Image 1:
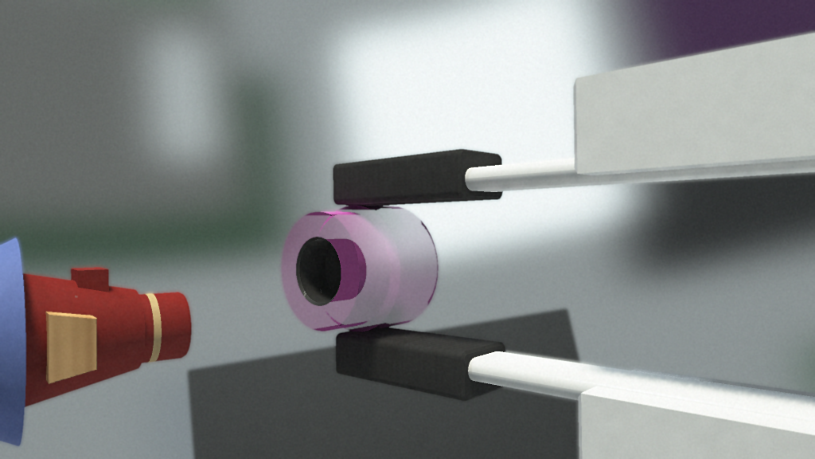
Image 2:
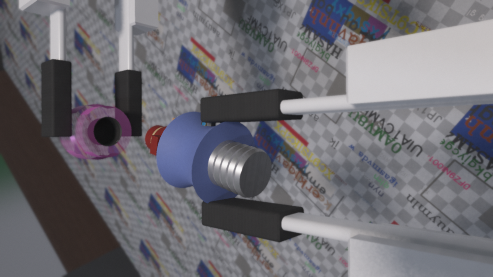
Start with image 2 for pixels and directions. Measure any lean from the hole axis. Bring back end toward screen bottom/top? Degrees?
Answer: Toward screen top, 12°
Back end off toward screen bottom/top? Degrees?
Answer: Toward screen bottom, 12°
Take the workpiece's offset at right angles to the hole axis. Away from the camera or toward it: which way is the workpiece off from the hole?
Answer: away
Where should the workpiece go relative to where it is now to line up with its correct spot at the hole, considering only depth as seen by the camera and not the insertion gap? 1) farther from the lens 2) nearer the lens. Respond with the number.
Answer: 2
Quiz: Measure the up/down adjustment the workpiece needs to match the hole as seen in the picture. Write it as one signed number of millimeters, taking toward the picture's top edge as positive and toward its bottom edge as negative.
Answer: +3.3 mm
